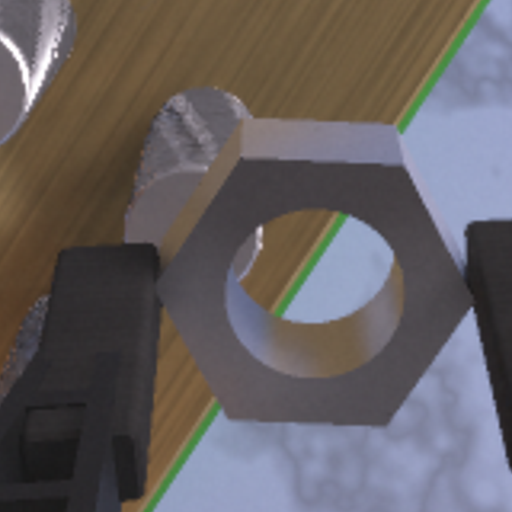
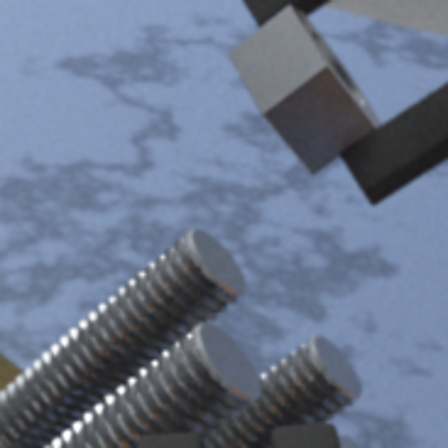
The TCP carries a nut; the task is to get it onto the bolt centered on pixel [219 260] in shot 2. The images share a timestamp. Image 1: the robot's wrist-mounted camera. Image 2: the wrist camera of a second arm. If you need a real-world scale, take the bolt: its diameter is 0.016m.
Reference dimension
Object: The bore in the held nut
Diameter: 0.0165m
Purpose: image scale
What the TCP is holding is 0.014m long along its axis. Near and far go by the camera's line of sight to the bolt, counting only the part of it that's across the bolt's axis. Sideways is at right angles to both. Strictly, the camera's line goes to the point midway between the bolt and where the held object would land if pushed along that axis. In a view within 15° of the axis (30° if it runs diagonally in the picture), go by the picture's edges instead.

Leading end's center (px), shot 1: (312, 244)
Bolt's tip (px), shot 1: (192, 234)
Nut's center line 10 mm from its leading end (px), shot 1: (314, 280)
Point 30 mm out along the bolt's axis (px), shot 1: (183, 307)
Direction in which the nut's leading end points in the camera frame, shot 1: [-0.02, -0.24, 0.97]
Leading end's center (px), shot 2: (277, 115)
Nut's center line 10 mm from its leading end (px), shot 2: (322, 81)
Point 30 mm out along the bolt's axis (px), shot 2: (343, 157)
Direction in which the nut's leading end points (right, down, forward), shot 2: [-0.79, 0.55, 0.27]
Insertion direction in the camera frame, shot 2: [-0.73, 0.59, 0.35]
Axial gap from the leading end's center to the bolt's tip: 24.9 mm
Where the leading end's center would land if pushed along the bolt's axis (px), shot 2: (177, 202)
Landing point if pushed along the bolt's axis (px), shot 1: (304, 191)

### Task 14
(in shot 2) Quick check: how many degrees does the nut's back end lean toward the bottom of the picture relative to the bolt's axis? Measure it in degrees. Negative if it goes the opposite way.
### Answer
4

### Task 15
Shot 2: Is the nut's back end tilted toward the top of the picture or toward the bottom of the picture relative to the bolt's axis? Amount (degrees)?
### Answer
4° down

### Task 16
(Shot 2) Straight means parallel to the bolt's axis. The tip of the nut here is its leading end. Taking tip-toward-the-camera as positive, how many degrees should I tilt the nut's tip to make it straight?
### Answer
-4 degrees

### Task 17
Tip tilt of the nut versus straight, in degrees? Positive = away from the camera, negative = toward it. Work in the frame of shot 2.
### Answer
-4°

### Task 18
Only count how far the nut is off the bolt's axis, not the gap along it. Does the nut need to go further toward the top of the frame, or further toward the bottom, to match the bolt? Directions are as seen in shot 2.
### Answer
Further toward the bottom

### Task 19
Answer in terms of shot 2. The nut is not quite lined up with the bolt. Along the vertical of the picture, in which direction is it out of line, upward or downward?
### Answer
Upward
